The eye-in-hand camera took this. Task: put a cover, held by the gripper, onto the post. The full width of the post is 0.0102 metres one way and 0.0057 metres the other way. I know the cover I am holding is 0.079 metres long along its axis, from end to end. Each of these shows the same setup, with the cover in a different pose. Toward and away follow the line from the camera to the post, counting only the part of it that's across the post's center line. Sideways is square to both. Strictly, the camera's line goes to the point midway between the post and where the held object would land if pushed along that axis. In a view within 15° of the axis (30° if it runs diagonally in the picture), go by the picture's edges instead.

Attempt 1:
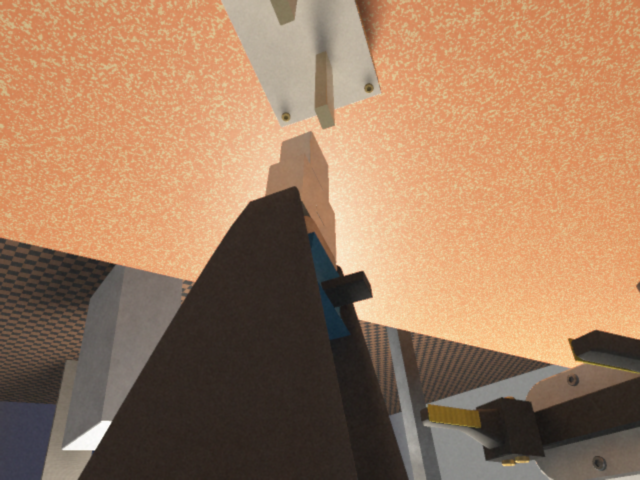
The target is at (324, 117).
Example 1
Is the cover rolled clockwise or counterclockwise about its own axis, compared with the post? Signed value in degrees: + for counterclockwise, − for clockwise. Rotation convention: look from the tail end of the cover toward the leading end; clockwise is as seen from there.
2
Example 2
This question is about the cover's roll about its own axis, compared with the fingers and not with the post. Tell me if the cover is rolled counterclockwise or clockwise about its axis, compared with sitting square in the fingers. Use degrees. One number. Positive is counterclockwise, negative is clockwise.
0
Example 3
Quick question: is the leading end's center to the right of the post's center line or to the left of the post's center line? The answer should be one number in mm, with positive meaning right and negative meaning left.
-7.4
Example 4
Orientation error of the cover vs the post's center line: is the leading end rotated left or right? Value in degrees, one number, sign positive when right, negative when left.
0
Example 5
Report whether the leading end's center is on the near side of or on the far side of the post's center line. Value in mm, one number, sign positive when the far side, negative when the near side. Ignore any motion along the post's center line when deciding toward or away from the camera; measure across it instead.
4.4
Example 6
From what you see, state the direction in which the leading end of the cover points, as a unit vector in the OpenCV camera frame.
[0.00, -0.68, 0.74]

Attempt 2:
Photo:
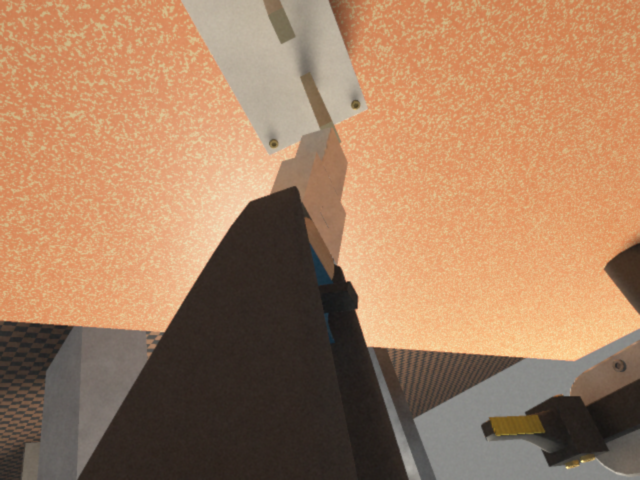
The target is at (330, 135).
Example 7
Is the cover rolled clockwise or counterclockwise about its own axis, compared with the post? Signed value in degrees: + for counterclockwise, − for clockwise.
0
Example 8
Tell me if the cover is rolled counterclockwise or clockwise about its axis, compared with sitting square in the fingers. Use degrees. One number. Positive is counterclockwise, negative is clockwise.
0
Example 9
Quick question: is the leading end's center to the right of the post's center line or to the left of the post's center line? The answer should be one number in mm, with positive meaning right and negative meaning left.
-4.0
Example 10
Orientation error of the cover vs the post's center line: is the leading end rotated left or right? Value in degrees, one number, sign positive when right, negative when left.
20
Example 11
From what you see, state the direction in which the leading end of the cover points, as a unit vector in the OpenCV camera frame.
[0.15, -0.70, 0.70]

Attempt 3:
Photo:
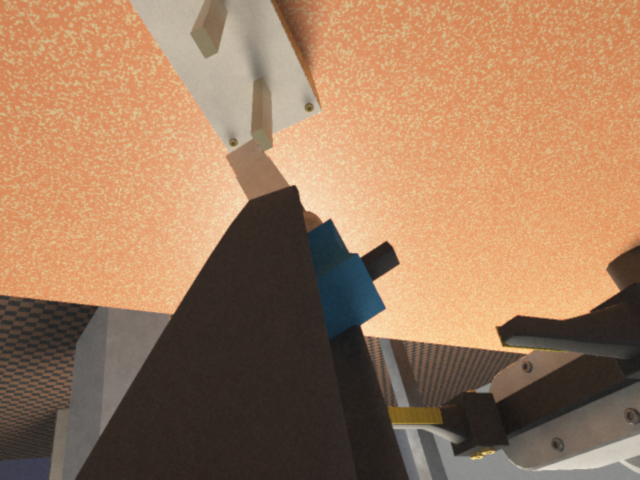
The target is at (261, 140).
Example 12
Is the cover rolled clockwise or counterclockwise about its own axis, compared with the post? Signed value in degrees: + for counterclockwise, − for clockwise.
-1
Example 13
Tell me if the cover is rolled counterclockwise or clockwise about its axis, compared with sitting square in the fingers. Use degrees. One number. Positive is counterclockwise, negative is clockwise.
1
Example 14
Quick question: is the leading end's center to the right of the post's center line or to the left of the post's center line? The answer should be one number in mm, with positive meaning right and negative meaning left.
-4.3
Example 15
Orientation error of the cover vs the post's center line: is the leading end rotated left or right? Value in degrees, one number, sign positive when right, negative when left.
-18
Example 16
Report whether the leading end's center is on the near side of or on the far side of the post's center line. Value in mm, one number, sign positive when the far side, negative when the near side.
-3.6
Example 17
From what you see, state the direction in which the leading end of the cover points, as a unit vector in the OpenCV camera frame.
[-0.40, -0.58, 0.71]

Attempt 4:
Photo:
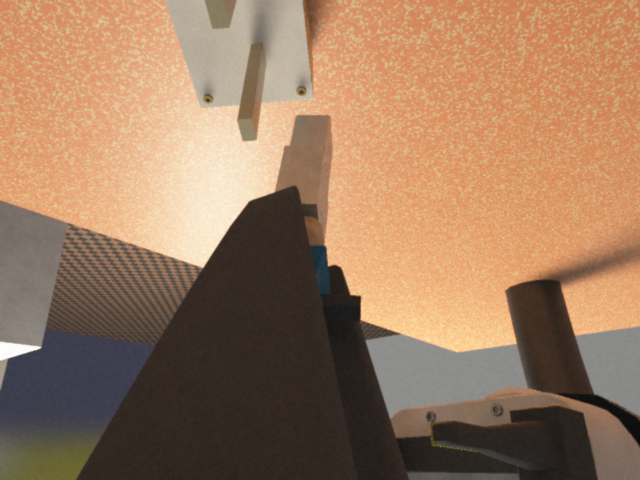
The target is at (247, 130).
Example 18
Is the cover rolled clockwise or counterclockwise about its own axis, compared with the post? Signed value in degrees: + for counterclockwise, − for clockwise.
-1
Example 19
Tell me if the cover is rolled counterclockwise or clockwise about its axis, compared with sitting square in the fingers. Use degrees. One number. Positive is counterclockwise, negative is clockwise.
-20
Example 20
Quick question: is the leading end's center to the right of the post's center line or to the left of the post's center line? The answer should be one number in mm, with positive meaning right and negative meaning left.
25.6
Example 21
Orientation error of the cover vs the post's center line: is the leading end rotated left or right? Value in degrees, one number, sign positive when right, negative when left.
6
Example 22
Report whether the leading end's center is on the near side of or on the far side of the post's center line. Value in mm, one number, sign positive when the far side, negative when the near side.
-6.4
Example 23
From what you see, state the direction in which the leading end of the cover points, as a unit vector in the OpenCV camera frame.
[0.09, -0.77, 0.63]

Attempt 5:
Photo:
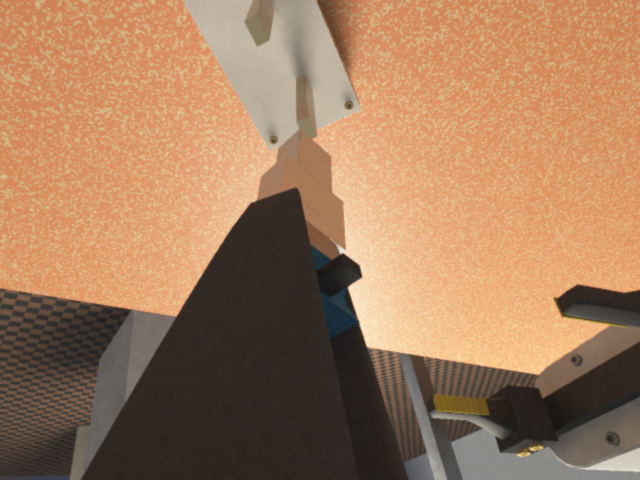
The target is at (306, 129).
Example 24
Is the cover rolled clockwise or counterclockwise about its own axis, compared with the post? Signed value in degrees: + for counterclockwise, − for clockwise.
20
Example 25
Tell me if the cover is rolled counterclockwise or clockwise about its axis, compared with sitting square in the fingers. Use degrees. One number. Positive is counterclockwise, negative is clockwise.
22
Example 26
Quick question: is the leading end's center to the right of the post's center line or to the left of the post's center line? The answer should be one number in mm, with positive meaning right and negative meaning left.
-1.4
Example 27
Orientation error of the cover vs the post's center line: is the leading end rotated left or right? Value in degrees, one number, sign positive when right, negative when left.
3
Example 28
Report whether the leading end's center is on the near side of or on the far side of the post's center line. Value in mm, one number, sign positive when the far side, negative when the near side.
-2.8
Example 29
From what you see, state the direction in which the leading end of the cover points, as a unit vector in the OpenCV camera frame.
[0.00, -0.68, 0.74]
